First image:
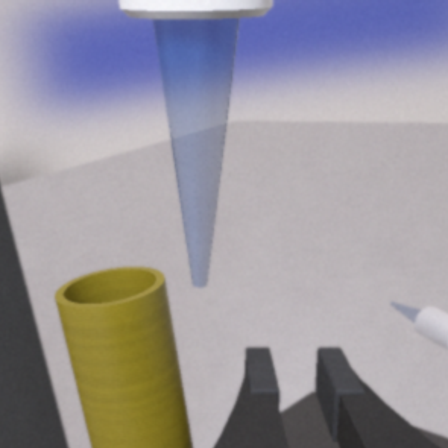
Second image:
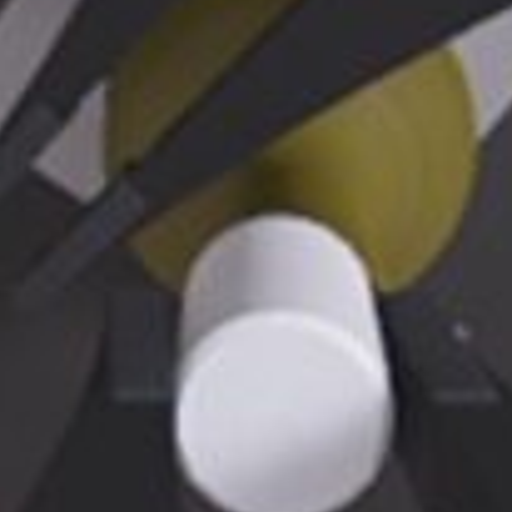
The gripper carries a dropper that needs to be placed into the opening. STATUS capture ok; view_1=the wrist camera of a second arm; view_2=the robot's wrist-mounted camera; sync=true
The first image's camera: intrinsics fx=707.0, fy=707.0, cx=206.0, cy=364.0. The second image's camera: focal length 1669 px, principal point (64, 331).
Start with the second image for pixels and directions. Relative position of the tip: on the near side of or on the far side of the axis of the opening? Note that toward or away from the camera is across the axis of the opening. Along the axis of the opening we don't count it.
near side
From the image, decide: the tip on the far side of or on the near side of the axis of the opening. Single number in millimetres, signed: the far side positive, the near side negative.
-16.2
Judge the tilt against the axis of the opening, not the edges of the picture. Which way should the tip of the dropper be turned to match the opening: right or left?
Left
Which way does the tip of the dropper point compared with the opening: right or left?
Right
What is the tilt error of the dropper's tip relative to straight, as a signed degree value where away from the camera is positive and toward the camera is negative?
+7.1°
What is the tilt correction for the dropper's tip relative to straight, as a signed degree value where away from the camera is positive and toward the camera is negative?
-7.1°
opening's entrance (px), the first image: (110, 285)
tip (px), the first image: (199, 284)
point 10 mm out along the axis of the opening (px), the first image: (98, 228)
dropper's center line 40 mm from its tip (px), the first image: (196, 7)
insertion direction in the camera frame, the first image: [0.13, 0.89, 0.44]
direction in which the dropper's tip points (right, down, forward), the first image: [0.01, 0.88, 0.48]
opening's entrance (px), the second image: (326, 320)
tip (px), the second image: (275, 218)
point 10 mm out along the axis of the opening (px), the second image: (334, 351)
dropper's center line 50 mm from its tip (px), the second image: (277, 335)
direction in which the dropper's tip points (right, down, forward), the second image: [0.11, -0.31, 0.94]
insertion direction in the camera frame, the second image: [0.05, -0.41, 0.91]
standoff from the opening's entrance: 0.3 mm
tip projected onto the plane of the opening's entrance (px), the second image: (274, 217)
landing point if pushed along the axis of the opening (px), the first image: (200, 286)
